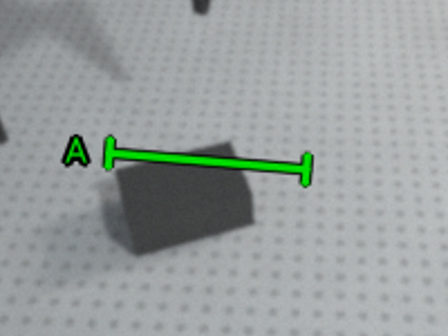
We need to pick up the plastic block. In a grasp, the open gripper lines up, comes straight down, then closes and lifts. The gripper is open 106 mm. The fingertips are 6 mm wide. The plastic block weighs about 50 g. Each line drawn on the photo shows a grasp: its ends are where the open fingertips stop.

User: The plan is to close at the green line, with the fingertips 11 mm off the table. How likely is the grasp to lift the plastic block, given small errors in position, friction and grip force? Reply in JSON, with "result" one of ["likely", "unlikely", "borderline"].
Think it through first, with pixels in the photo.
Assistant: Open fingertips: (109, 153) and (306, 169)
Way in: clear.
The fingers overlap it by 13 mm from their tips.
They meet a corner or a slope.
That's too steep for friction to hold.
Answer: {"result": "unlikely"}
